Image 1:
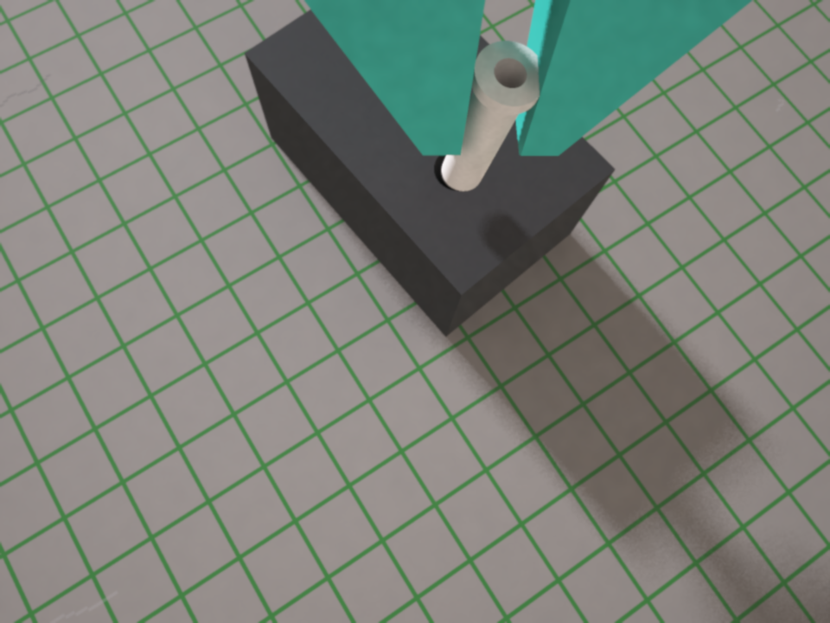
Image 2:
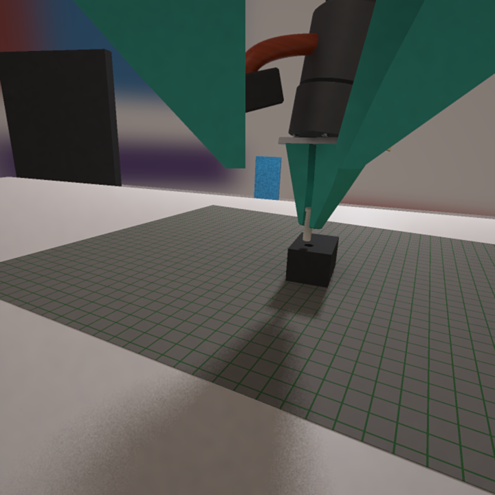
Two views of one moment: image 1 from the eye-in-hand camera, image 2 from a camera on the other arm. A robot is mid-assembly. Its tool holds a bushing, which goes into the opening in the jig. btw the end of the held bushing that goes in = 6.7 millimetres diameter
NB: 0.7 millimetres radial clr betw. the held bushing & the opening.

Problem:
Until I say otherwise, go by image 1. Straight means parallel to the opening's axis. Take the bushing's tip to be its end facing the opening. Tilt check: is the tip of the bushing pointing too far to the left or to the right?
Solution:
left
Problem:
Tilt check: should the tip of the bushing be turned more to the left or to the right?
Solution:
right
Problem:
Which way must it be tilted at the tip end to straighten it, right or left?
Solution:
right
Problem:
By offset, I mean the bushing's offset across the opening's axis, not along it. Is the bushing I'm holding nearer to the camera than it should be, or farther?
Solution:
It's nearer than it should be.
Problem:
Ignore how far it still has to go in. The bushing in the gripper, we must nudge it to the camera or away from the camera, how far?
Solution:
Away from the camera, 3.3 mm.
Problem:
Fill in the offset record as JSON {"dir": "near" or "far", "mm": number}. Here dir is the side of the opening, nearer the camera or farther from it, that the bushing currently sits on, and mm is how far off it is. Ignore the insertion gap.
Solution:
{"dir": "near", "mm": 3.3}
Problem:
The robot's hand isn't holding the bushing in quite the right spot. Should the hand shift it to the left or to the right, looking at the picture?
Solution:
It should shift it to the left.
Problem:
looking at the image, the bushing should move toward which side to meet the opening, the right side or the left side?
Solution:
the left side
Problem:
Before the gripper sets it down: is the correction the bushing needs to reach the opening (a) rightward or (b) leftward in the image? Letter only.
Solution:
b
